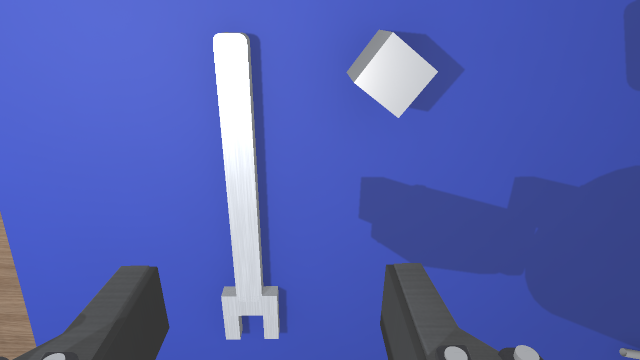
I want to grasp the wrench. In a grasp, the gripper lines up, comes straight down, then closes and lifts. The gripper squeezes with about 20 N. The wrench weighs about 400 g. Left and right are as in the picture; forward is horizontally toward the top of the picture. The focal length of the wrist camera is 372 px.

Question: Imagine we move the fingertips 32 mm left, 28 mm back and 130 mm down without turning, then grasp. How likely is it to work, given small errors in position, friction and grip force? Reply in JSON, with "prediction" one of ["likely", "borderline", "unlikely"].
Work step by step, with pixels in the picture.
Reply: Open fingertips: (190, 195) and (293, 195)
Their height above the table: 6 mm
Way in: clear.
The fingers overlap it by 4 mm from their tips.
Width at the pads: 18 mm
Once gripped, the pads press on it head-on.
Weight: about 400 g
Center of mass: (245, 223), 22 mm horizontally from the middle of where it's gripped
The pads can hold that.
Answer: {"prediction": "likely"}

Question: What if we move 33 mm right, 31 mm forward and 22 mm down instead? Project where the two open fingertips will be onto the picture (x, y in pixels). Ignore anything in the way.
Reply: (275, 174) and (475, 174)

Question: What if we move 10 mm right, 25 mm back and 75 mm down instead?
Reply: (243, 234) and (372, 233)

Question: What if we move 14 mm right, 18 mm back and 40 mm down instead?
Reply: (237, 264) and (393, 263)

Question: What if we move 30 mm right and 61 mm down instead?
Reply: (276, 203) and (420, 202)

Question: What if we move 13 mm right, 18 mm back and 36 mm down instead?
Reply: (234, 270) and (395, 269)

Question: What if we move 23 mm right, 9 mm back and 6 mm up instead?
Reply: (239, 333) and (459, 329)
